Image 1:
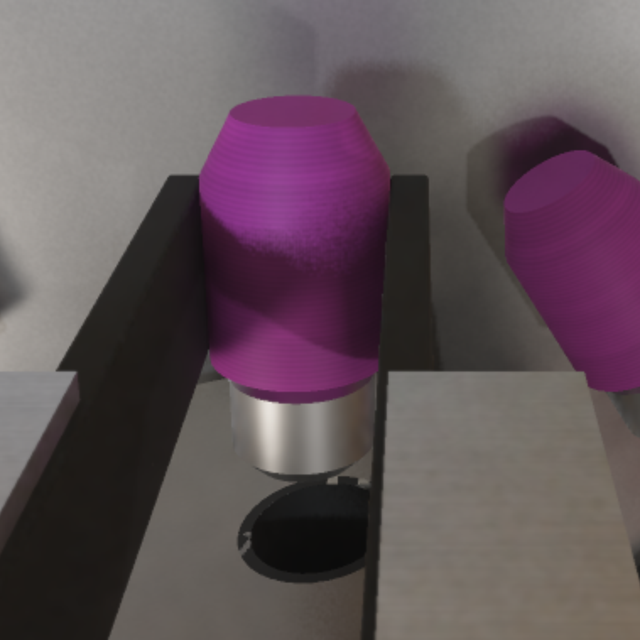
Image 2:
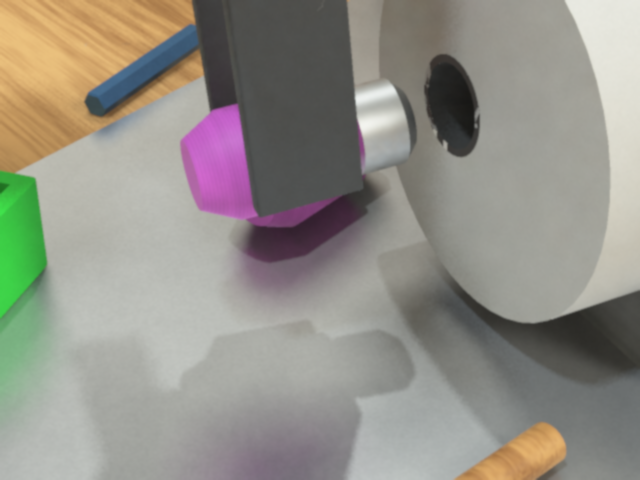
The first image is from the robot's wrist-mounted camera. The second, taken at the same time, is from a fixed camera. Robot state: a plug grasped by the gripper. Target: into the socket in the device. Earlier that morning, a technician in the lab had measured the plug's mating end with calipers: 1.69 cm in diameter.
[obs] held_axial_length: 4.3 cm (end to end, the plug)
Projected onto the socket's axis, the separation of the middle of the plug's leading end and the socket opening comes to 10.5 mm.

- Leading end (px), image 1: [304, 457]
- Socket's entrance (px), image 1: [319, 526]
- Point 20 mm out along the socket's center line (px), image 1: [293, 390]
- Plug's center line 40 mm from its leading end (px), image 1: [293, 134]
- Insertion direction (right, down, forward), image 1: [0.12, 0.89, 0.45]
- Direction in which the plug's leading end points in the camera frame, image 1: [0.00, 0.94, 0.35]
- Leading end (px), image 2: [404, 117]
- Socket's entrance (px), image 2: [451, 105]
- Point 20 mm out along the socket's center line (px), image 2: [360, 127]
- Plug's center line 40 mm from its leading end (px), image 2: [204, 171]
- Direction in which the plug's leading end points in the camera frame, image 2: [0.94, -0.27, 0.23]
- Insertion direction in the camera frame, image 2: [0.89, -0.25, 0.38]
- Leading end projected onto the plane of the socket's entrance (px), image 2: [451, 106]
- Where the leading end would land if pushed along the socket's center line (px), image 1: [318, 527]
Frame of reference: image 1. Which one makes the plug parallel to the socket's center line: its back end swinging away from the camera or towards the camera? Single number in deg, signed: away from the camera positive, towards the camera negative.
-5
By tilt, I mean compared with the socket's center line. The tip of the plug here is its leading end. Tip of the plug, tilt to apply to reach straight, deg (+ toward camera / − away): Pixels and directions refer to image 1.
-5°
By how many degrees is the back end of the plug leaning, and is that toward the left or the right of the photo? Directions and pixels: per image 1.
8°, toward the right.
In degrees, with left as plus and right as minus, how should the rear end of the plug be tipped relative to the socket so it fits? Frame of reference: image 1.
+8°
